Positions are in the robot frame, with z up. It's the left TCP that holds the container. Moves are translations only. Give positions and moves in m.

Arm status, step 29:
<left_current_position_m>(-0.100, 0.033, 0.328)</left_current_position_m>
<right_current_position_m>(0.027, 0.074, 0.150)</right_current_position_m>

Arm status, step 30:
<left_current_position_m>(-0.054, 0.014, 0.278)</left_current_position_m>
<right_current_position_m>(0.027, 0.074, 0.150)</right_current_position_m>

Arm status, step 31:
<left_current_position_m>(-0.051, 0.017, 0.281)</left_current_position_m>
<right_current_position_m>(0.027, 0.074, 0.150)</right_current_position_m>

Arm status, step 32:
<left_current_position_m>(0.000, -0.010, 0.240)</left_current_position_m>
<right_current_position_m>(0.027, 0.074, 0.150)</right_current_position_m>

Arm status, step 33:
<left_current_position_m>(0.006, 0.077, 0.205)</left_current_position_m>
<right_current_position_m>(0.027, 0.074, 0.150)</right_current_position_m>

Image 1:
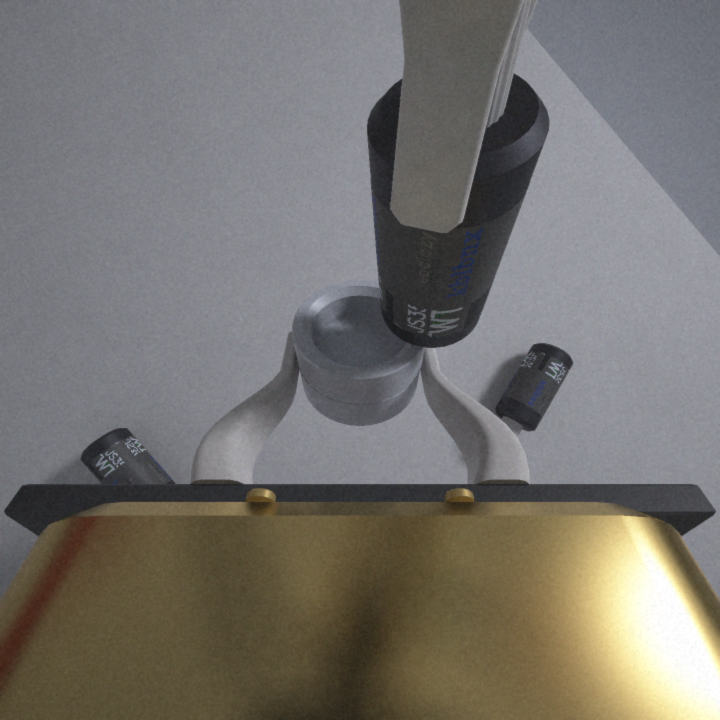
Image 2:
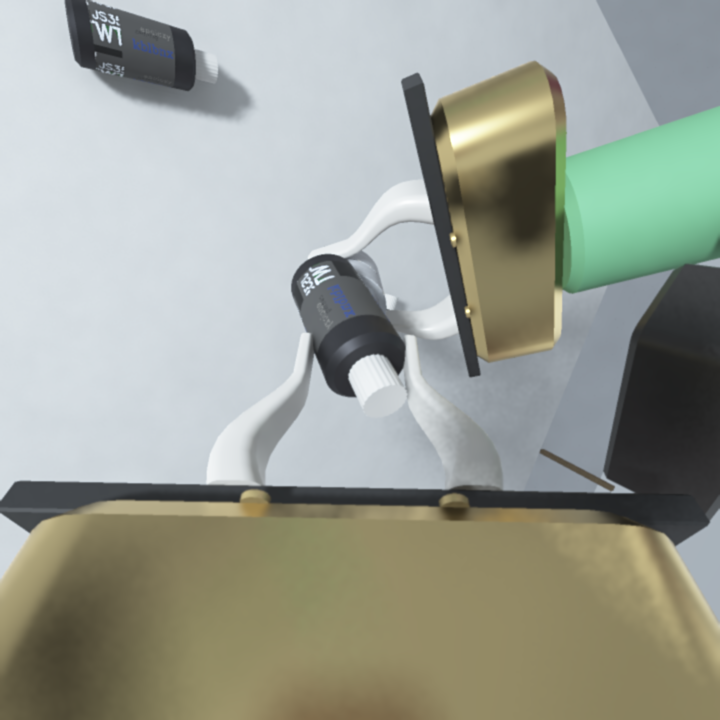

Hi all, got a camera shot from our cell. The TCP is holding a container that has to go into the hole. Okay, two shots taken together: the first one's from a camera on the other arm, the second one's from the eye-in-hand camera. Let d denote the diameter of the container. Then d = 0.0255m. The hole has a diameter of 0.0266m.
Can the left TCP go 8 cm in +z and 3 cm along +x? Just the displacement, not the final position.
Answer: (0.030, 0.000, 0.080)
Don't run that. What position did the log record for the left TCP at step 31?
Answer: (-0.051, 0.017, 0.281)
